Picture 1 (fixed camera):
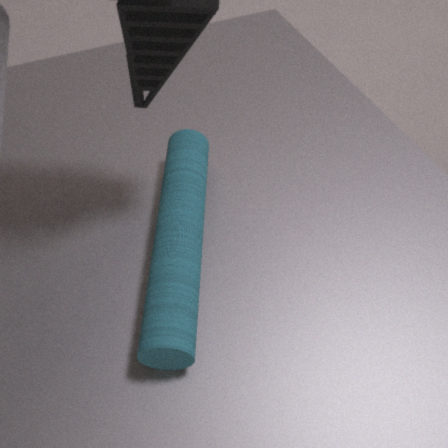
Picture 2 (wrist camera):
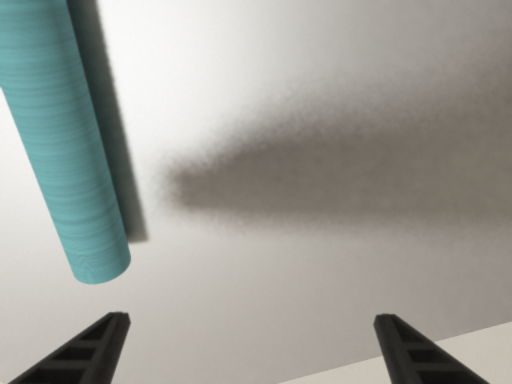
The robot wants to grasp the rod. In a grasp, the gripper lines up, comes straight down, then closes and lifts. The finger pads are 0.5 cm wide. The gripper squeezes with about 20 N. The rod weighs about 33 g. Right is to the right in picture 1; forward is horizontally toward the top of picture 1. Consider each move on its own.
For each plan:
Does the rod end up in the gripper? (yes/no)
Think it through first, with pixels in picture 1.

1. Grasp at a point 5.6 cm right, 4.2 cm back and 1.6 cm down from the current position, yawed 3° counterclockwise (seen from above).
Open fingertips: [95, 200] and [265, 200]
Their height above the table: 2.6 cm
Way in: clear.
Between the pads: nothing. They close 0.6 cm short of it.
Answer: no

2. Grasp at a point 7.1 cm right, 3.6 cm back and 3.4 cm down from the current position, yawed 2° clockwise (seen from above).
Open fingertips: [141, 211] and [295, 223]
Their height above the table: 0.8 cm
Way in: clear.
The fingers overlap it by 1.2 cm from their tips.
Width at the pads: 2.0 cm
Once gripped, the pads press on it about 5° from head-on.
Weight: about 33 g
Center of mass: [179, 233], 1.2 cm horizontally from the middle of where it's gripped
The pads can hold that.
Answer: yes
